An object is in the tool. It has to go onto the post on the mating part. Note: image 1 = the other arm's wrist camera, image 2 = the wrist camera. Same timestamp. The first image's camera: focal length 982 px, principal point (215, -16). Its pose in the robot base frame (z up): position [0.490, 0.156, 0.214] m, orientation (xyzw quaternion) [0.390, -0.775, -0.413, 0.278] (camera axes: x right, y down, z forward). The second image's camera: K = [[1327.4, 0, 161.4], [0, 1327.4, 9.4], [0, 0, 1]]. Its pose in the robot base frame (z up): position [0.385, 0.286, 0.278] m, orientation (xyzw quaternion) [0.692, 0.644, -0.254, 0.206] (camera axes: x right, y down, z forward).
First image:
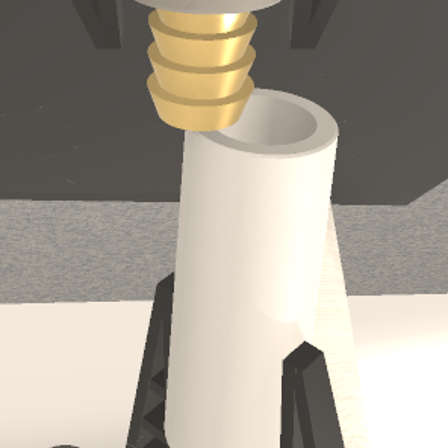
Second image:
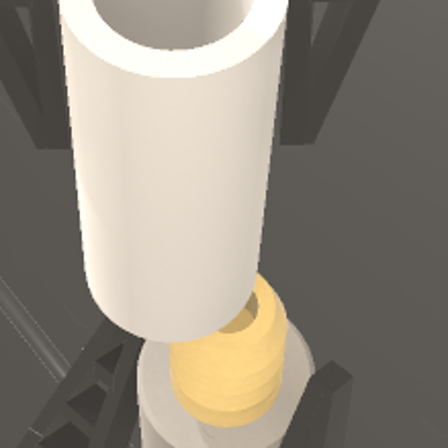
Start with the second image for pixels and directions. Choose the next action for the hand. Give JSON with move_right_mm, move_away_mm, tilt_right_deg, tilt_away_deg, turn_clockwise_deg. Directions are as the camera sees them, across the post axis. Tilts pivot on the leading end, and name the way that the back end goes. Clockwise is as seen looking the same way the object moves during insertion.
{"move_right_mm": 5.5, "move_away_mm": -4.4, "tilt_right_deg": -1, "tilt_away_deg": 2, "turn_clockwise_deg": 0}
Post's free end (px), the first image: (199, 112)
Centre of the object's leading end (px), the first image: (262, 119)
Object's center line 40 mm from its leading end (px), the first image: (234, 406)
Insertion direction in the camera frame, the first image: [0.04, -0.95, -0.32]
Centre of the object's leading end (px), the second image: (171, 263)
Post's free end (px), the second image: (227, 305)
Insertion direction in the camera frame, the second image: [0.02, 0.65, 0.76]
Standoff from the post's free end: 0.4 mm
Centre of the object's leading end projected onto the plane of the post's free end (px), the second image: (171, 265)
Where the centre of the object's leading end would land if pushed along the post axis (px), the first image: (262, 115)

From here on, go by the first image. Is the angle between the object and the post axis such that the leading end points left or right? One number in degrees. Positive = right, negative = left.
2
